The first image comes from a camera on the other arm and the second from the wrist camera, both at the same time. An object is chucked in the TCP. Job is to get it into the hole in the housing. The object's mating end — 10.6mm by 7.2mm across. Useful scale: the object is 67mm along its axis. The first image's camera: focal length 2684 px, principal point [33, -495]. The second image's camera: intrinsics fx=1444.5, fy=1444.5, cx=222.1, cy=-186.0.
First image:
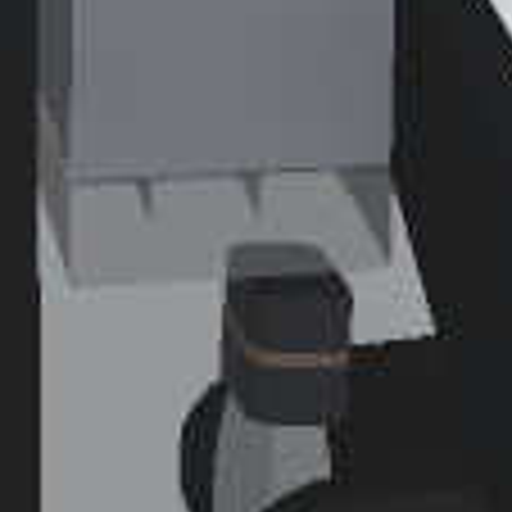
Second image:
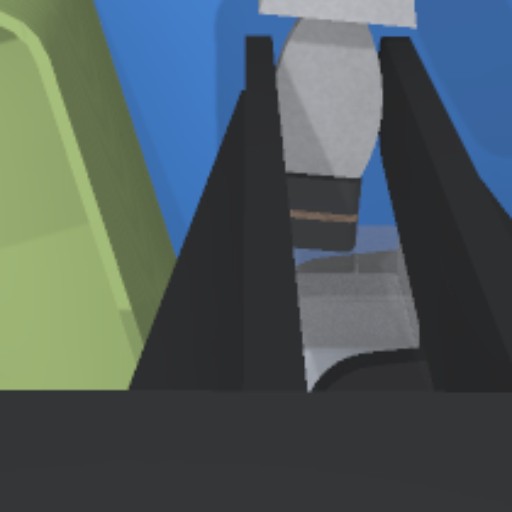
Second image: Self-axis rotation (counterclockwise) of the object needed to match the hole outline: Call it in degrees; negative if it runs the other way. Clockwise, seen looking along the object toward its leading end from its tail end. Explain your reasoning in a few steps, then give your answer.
Across its leading end, its midline runs from [273, 235] to [352, 243]
Matched to the hole, that would run from [273, 236] to [352, 242]
So it's rolled about 2° clockwise
Answer: 2

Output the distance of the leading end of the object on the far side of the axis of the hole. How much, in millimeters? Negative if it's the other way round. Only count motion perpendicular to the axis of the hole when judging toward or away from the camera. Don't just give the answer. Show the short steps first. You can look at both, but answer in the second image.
The second image: leading end at [312, 239], hole at [316, 258]
The first image: leading end at [289, 268], hole at [195, 200]
Let g be the gap along the axis, d the offset away from the second image's camera, and s the offset to the right in the second image
s ≈ -0.5 mm
In the second image it looks 2.3 mm out along the axis: 0.9 g + 0.44 d = 2.3
In the first image it looks 6.7 mm across the axis (right is positive): -0.96 d + 0.27 s = 6.7
Solving: g = 6.0 mm, d = -7.1 mm
Answer: -7.1

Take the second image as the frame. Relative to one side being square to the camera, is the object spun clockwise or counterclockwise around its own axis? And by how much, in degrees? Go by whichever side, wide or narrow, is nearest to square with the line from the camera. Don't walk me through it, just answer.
counterclockwise, 4°
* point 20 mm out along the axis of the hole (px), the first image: [191, 465]
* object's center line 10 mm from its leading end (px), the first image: [279, 405]
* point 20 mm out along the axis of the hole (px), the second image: [318, 115]
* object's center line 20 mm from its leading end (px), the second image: [327, 86]
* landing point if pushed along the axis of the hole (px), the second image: [312, 284]
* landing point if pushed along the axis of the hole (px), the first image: [291, 188]

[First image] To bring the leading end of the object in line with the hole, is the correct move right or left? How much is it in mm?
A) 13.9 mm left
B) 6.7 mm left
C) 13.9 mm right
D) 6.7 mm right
B

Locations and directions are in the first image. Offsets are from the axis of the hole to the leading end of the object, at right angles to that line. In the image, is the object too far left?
No
